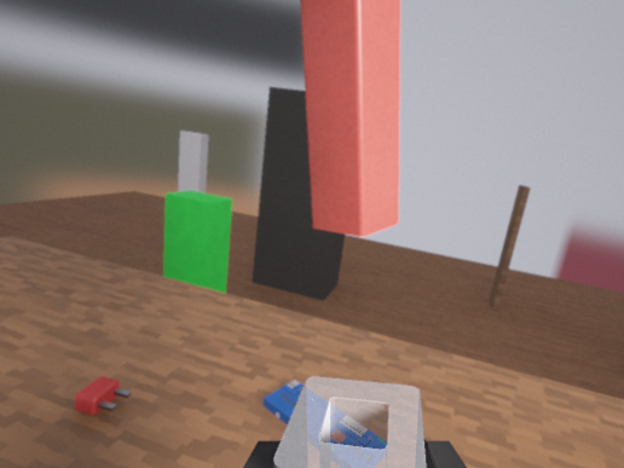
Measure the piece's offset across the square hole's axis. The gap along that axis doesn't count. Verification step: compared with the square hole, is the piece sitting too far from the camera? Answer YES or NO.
YES
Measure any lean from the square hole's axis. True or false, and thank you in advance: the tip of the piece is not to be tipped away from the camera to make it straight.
True
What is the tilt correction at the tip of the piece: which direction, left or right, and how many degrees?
Left, 2.0°
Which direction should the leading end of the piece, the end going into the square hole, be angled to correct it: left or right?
left
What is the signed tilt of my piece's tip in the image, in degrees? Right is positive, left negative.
2.0°
